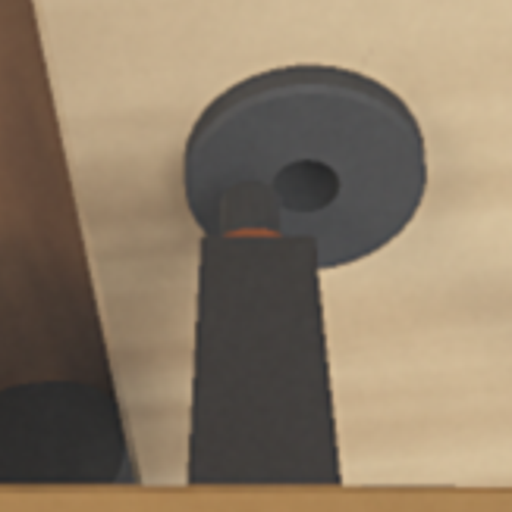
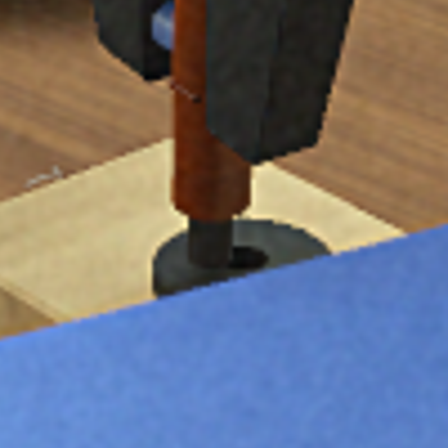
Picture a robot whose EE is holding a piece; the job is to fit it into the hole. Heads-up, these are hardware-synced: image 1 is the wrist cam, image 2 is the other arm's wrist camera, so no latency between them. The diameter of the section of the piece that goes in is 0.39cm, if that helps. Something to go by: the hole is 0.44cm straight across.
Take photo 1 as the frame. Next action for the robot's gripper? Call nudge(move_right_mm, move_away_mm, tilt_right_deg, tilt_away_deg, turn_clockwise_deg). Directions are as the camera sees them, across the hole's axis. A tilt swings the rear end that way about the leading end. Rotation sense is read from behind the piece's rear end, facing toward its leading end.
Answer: nudge(3.5, 0.1, 1, -5, 0)
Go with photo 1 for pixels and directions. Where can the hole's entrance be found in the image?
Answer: [305, 186]
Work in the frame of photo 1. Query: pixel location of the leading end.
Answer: [251, 201]
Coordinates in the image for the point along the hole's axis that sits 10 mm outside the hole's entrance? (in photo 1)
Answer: [314, 292]
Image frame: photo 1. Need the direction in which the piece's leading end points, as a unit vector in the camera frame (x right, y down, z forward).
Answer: [0.00, -0.79, 0.61]
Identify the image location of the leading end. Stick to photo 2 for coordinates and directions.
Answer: [209, 257]
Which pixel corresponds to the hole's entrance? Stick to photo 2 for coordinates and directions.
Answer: [243, 258]
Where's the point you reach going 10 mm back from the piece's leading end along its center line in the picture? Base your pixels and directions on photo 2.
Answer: [212, 153]
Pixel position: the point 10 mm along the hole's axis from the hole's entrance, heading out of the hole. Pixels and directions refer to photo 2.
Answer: [242, 150]
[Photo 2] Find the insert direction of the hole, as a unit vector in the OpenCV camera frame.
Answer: [0.01, 0.78, 0.62]
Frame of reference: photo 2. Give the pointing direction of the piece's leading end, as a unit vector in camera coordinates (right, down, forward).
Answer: [-0.03, 0.72, 0.69]
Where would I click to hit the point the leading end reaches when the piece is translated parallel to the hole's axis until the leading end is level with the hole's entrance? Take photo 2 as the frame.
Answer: [209, 270]
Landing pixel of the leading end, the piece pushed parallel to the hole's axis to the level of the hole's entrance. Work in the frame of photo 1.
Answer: [250, 188]
